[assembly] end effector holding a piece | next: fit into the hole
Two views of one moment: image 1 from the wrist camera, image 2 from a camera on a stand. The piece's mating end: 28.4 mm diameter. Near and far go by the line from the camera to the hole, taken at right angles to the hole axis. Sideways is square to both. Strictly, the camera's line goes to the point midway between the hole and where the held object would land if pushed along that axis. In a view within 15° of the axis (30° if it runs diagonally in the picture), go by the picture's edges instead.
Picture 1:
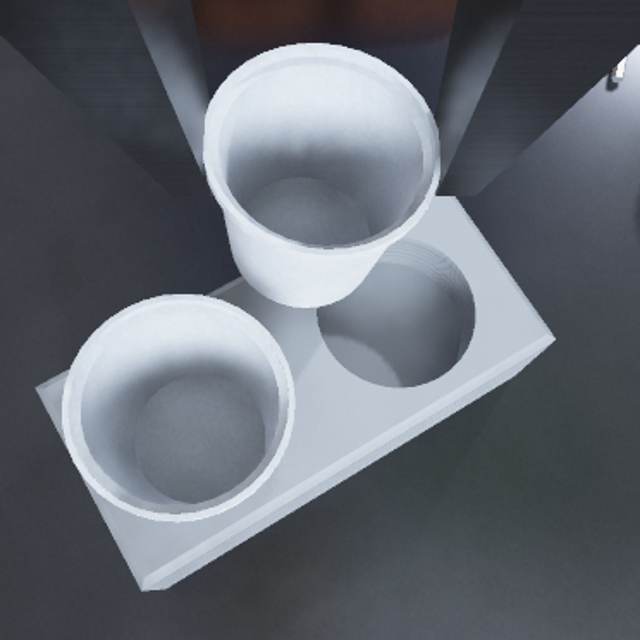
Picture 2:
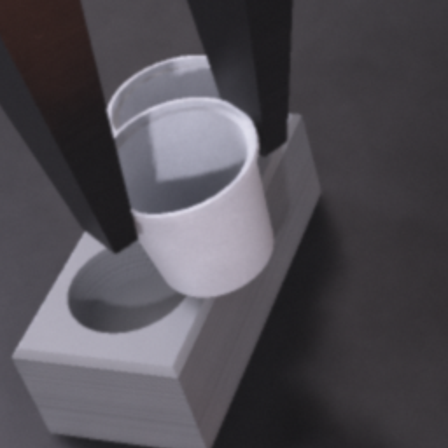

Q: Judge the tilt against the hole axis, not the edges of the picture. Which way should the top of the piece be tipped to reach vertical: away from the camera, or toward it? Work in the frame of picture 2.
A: away
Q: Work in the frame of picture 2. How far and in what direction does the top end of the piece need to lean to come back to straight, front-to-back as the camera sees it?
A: 3° away from the camera
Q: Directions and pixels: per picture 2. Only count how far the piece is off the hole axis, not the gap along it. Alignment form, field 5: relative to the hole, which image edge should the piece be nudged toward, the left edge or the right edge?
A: Left edge
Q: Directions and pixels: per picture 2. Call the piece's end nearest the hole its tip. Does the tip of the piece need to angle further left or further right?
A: Further left
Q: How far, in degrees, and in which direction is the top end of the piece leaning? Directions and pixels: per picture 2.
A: 3° to the left
